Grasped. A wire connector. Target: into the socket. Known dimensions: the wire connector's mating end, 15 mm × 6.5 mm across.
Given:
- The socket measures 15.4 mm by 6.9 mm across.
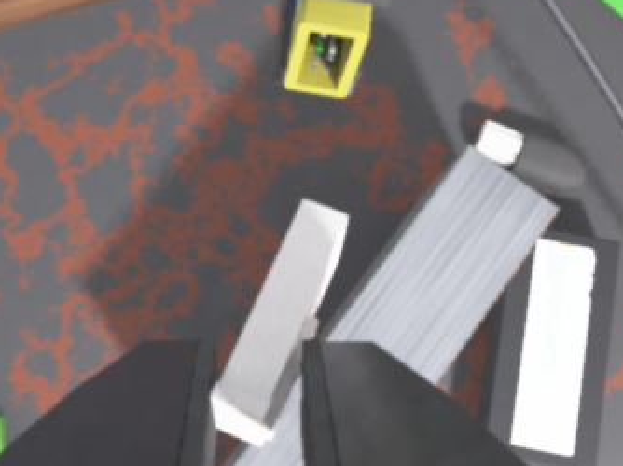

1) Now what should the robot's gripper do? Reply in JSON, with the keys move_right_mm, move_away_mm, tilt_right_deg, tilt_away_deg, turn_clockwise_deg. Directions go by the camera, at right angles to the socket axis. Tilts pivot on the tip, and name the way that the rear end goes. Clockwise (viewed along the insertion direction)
{"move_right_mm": -2.5, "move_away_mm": -2.2, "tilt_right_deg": 16, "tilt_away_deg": 3, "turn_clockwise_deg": 6}
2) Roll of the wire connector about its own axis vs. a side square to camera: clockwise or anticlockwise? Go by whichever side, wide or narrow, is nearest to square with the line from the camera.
Anticlockwise
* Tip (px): [322, 228]
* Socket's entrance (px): [324, 62]
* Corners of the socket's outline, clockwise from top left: [309, 30], [356, 38], [337, 91], [295, 84]
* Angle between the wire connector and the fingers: 53°
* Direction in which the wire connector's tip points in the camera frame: [0.40, -0.81, 0.43]
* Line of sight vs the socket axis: 57°
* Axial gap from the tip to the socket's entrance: 26.7 mm
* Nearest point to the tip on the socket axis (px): [305, 220]
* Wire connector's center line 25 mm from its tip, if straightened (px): [302, 403]
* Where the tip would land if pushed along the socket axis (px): [339, 72]
